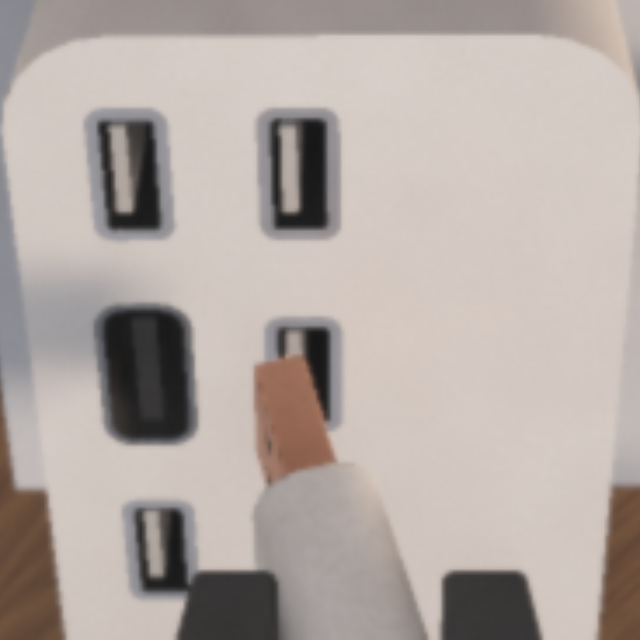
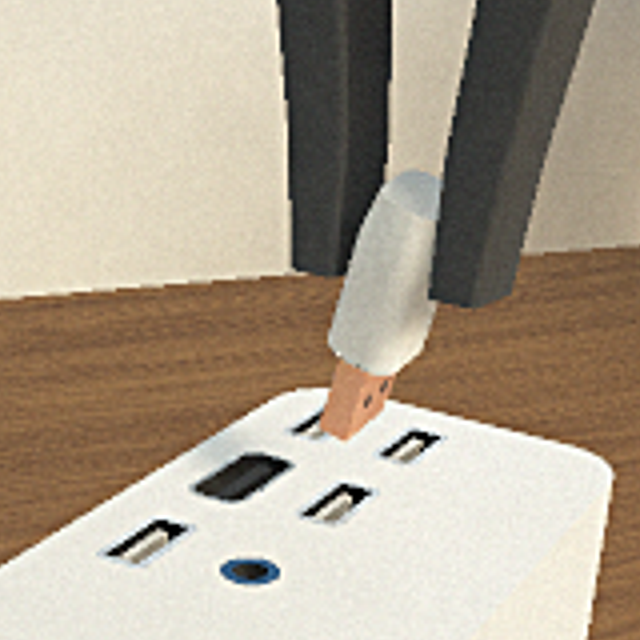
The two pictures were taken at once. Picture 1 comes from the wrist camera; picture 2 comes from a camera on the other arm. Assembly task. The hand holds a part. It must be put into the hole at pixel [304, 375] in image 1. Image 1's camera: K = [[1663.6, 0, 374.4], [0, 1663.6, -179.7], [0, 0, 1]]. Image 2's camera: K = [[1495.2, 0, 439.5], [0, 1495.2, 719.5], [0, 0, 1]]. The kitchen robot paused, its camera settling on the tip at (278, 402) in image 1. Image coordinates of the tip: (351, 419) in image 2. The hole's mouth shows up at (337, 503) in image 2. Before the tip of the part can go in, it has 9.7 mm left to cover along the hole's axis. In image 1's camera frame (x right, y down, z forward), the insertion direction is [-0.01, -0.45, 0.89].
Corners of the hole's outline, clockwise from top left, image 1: (276, 326), (329, 326), (331, 422), (279, 422)
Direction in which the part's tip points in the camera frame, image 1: [-0.28, -0.52, 0.81]
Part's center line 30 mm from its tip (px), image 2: (413, 226)
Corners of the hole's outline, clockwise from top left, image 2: (300, 514), (342, 483), (373, 491), (333, 524)
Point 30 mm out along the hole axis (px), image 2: (350, 289)
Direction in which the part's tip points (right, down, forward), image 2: [-0.30, 0.67, 0.68]
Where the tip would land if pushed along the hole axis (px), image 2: (347, 483)
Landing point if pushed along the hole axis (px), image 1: (283, 323)
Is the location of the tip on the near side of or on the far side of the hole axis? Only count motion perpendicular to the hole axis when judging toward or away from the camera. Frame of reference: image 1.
Near side
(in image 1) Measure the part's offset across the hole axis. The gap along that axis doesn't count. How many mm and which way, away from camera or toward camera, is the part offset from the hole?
6.5 mm toward the camera.
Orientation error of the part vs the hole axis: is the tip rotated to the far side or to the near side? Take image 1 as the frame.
Near side
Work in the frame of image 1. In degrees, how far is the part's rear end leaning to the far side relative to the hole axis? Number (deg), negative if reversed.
4.7
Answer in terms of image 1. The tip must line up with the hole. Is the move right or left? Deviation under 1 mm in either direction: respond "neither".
Right
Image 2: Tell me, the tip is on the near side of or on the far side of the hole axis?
Far side
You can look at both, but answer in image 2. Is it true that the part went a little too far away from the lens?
Yes
